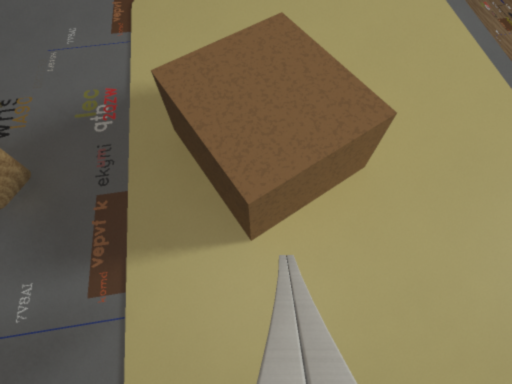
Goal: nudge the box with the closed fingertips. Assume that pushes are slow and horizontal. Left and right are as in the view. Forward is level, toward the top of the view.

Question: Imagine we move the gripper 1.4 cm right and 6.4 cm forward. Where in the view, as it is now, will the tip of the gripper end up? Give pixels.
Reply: [310, 120]

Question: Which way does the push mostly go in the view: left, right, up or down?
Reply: up

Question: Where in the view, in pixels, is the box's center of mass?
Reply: [267, 122]

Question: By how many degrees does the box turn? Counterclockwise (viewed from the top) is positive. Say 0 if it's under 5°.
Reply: 18
